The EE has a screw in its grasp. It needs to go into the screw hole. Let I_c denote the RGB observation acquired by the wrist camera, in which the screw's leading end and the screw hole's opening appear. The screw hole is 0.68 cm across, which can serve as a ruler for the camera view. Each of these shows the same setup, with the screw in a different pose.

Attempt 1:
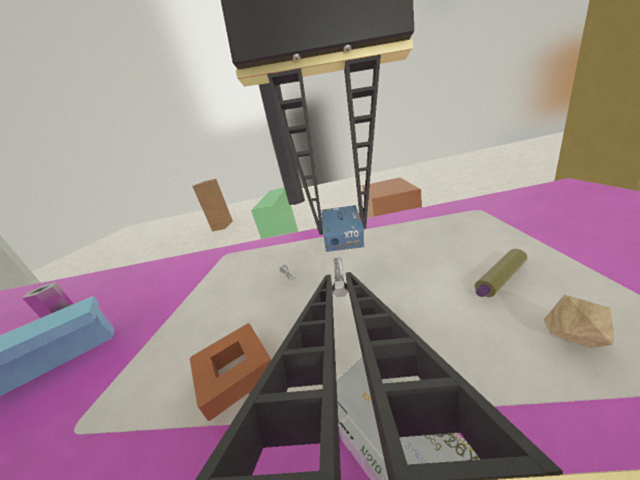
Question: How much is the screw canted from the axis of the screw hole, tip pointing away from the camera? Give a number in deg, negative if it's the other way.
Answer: -1

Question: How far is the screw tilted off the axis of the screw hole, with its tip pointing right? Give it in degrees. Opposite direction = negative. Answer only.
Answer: 2

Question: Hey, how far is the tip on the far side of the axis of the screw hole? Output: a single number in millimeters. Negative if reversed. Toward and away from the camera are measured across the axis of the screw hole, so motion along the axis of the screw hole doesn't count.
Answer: 5

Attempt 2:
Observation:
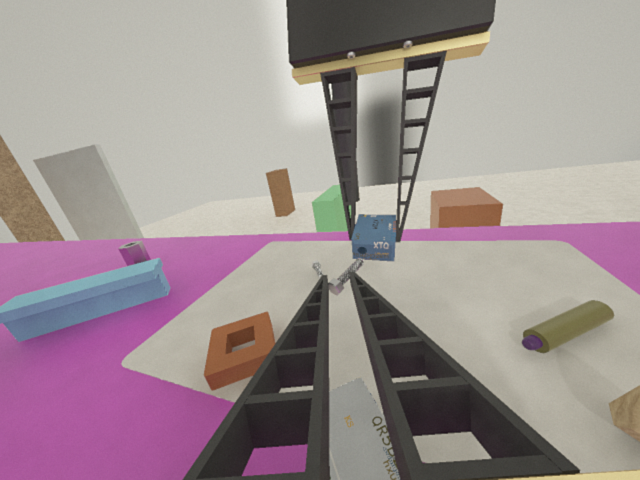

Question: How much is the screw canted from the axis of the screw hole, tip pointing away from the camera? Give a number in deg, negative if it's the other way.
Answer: -8

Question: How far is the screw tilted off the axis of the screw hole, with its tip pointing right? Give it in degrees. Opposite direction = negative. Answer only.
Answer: 26

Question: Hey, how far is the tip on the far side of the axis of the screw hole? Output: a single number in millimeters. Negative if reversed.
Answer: 2

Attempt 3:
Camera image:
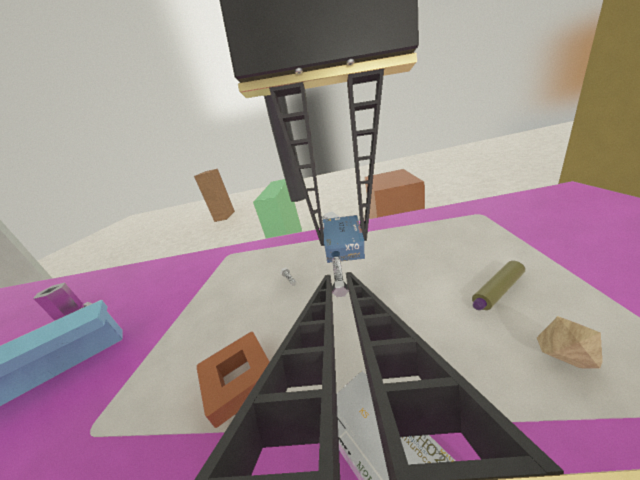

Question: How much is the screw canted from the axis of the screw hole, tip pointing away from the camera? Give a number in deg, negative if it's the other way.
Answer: 2

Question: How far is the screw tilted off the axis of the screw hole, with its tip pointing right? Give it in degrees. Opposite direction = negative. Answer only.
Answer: -1

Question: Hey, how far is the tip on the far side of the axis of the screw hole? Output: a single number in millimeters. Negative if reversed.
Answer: -5

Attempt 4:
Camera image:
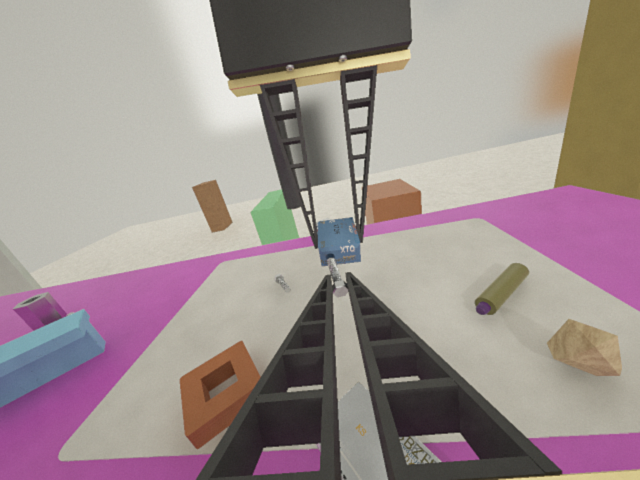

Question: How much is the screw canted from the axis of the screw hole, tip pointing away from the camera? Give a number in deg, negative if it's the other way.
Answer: 1

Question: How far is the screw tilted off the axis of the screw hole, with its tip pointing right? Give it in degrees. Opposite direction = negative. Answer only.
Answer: -8

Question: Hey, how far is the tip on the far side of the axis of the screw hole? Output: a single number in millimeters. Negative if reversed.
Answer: 0

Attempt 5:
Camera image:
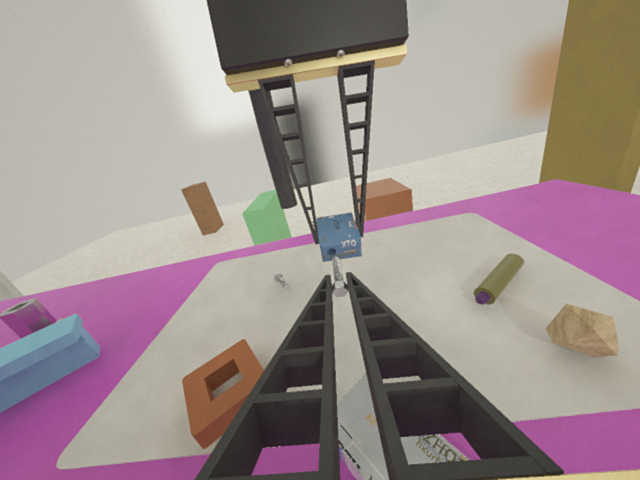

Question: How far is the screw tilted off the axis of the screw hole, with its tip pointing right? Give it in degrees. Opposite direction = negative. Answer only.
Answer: 2

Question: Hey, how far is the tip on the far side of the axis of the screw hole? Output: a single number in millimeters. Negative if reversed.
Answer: 2

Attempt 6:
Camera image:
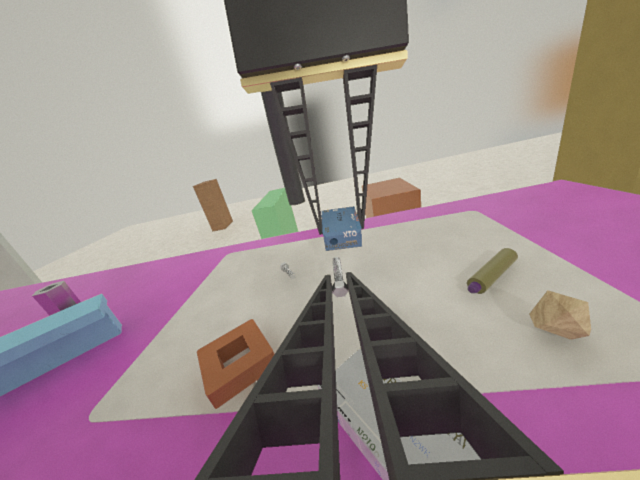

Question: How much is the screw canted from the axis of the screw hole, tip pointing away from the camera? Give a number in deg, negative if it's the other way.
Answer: 0

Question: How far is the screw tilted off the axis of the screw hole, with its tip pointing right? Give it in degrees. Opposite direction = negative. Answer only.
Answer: 0

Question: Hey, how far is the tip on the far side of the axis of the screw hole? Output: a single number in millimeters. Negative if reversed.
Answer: 0

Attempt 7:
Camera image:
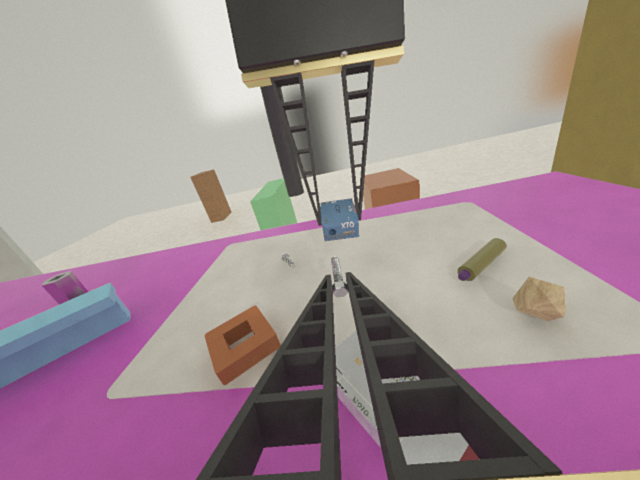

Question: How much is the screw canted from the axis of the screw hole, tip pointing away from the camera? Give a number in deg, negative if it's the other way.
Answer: 0

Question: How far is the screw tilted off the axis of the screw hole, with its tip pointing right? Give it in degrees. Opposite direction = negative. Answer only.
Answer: -2

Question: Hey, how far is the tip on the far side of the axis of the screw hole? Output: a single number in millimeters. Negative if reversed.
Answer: -1

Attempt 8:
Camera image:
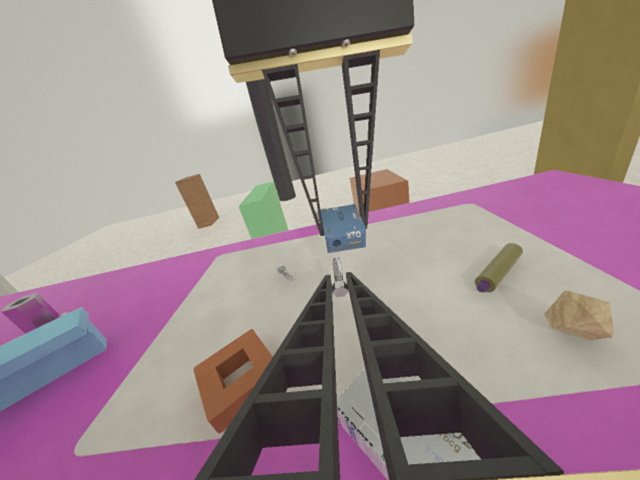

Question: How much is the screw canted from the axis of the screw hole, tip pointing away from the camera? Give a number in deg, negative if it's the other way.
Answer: 2

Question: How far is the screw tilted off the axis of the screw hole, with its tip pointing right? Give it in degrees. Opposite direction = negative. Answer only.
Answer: 3

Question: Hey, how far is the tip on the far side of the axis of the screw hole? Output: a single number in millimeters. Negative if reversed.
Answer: 5
